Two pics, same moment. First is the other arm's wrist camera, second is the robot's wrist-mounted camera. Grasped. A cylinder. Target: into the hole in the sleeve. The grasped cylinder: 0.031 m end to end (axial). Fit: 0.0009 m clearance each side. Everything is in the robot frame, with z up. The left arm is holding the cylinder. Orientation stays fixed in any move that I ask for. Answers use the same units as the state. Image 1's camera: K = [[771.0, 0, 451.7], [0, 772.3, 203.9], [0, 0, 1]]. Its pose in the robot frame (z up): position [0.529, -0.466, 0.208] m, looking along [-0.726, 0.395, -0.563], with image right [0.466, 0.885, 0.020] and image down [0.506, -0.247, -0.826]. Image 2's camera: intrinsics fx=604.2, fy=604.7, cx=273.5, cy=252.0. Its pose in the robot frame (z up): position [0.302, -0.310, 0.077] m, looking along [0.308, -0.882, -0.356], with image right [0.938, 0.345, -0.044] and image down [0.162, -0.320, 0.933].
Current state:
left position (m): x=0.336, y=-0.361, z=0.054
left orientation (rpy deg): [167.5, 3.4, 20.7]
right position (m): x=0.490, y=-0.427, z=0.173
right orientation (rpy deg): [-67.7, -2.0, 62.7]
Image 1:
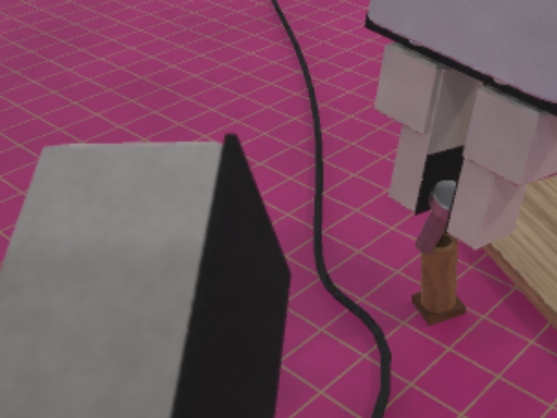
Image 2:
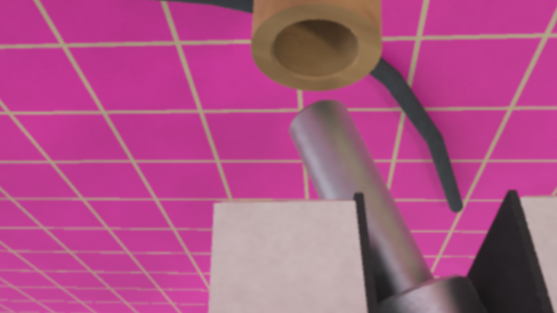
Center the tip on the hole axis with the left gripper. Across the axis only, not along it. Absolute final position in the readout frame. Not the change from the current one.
x=0.332, y=-0.353, z=0.054
